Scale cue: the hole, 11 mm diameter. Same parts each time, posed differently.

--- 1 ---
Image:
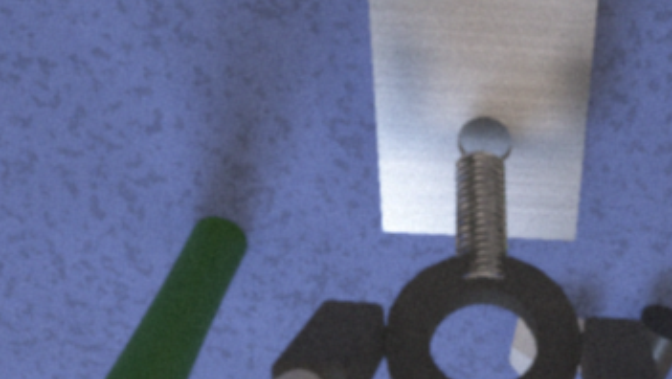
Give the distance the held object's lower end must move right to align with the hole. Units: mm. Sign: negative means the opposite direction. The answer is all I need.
1
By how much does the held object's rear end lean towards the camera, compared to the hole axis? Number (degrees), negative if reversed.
-27
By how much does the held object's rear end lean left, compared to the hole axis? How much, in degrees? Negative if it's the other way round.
-5
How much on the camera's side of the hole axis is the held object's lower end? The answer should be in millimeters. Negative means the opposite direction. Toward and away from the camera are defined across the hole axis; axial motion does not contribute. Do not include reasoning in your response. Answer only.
-2

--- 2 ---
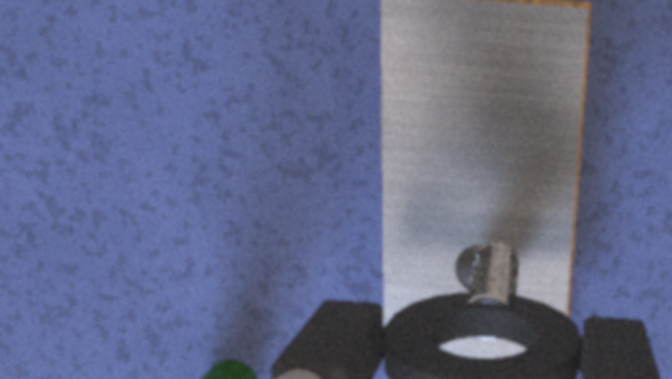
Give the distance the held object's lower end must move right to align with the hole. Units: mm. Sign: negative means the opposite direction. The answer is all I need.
-3
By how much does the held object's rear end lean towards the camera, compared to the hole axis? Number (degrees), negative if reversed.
-7
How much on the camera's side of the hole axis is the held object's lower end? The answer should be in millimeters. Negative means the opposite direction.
3

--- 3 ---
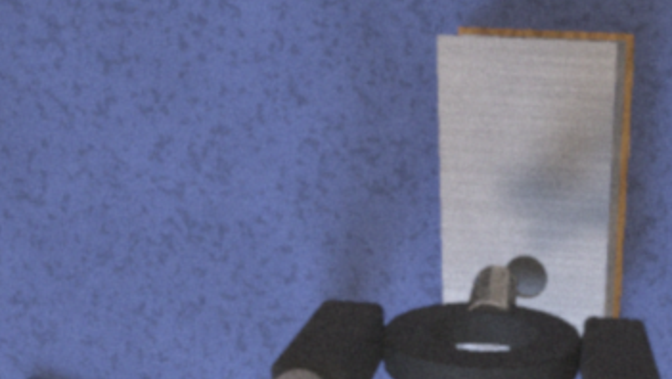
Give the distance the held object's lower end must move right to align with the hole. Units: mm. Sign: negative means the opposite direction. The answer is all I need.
1
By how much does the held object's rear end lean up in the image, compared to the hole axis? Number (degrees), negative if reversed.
0
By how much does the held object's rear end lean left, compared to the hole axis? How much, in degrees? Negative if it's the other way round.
-10
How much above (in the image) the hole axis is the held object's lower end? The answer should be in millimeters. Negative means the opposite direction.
5

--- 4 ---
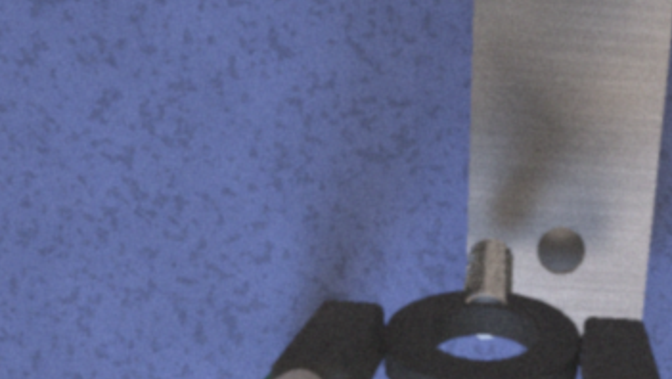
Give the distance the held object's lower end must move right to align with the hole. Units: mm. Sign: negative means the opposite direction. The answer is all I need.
15
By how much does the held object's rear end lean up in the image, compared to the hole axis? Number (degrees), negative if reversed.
-9
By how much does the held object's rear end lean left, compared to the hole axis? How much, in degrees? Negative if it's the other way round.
-1
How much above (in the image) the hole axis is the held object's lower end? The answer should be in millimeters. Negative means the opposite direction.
1

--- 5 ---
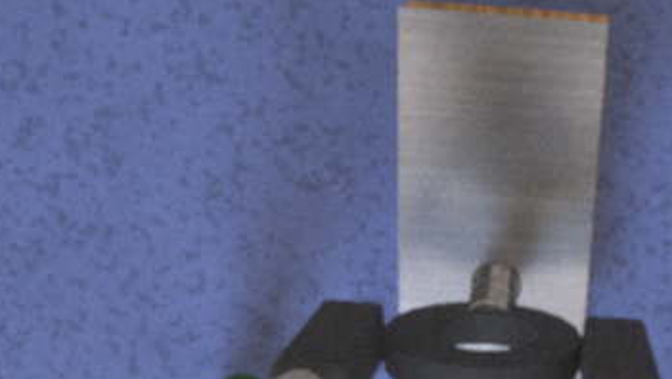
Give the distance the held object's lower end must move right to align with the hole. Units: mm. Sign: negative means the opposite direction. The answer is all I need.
0
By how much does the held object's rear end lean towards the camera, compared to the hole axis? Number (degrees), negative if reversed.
0
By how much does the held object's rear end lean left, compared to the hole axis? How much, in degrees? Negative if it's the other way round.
0
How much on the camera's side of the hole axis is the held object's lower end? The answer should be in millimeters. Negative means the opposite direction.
0
